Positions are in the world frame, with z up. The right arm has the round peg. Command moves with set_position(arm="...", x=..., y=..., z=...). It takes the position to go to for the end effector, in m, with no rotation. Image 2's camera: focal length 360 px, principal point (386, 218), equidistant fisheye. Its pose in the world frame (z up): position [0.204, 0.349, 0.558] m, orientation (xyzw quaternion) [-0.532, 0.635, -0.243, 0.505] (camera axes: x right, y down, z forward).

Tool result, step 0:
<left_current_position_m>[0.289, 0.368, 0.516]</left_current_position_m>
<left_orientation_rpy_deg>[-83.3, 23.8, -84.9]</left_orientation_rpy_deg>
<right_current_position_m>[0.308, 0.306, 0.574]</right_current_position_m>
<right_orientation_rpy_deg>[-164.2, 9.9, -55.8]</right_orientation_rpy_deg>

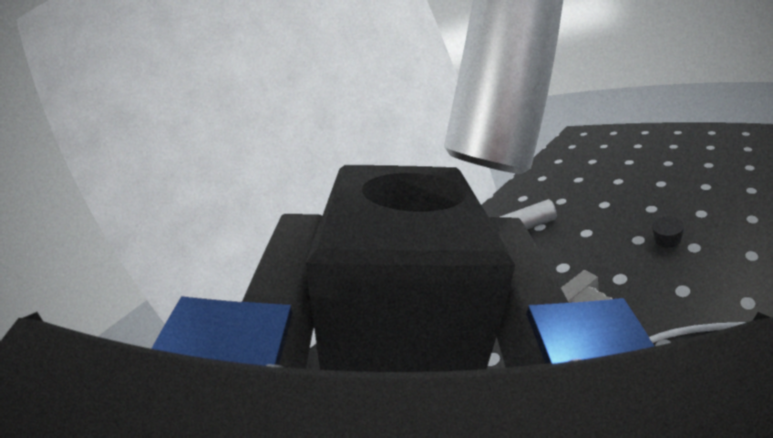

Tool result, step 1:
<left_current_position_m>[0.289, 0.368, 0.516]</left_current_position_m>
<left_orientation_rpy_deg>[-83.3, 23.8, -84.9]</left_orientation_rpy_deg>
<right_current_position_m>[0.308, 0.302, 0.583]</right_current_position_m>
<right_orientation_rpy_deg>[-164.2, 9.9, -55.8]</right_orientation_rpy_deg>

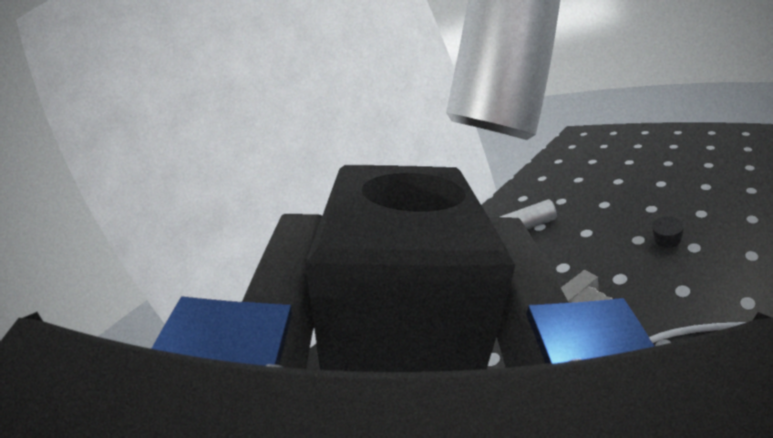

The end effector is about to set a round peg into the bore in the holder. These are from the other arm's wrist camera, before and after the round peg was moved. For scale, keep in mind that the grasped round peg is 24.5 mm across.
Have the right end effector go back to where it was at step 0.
set_position(arm="right", x=0.308, y=0.306, z=0.574)
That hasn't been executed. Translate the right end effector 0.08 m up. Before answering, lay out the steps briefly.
Now at [0.308, 0.302, 0.583]
Move by [0.000, 0.000, 0.080]
x: 0.308 + 0.000 = 0.308
y: 0.302 + 0.000 = 0.302
z: 0.583 + 0.080 = 0.663
Answer: set_position(arm="right", x=0.308, y=0.302, z=0.663)
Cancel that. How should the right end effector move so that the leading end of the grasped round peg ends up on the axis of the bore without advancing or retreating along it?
set_position(arm="right", x=0.298, y=0.320, z=0.591)
